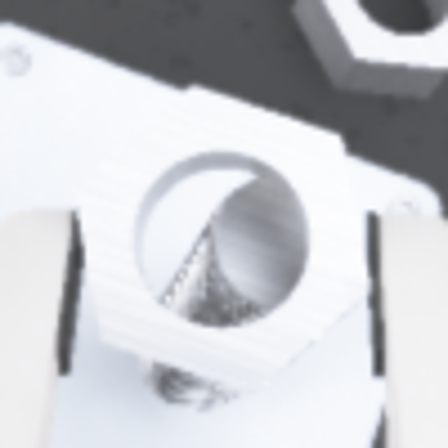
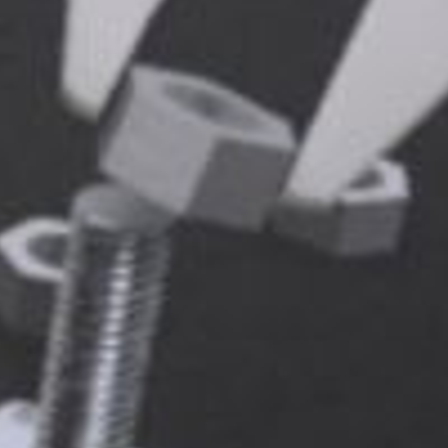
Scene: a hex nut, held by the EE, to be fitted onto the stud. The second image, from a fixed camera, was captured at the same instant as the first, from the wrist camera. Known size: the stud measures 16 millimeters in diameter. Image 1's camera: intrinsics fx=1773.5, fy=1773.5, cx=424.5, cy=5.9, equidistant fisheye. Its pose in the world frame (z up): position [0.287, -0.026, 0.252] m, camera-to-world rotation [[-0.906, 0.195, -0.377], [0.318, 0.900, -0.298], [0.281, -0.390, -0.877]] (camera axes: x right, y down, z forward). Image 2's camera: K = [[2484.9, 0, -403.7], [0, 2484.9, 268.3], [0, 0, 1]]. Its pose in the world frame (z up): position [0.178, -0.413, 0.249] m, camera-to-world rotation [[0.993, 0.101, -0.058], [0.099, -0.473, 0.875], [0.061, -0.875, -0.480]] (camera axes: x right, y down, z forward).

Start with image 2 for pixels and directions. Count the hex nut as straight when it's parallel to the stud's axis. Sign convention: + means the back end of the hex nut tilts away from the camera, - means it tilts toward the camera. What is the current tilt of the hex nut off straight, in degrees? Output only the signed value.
+9

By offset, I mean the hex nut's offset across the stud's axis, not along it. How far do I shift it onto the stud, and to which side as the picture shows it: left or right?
7 mm to the left
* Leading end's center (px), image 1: [225, 251]
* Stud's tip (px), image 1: [282, 242]
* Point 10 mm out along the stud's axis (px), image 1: [303, 215]
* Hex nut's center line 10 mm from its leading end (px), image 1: [222, 242]
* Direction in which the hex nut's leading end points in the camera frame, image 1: [-0.08, 0.23, 0.97]
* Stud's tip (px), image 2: [125, 205]
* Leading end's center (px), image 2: [176, 186]
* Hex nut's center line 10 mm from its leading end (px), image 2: [202, 128]
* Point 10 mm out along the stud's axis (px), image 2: [135, 147]
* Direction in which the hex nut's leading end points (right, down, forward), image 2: [-0.32, 0.87, 0.38]
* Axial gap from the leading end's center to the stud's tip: 4 mm
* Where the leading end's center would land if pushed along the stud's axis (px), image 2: [171, 209]
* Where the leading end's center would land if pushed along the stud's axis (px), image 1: [218, 262]

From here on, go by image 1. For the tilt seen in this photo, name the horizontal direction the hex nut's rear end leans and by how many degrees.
Left, 11°

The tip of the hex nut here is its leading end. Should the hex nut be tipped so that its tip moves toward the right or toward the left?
Its tip should move toward the left.
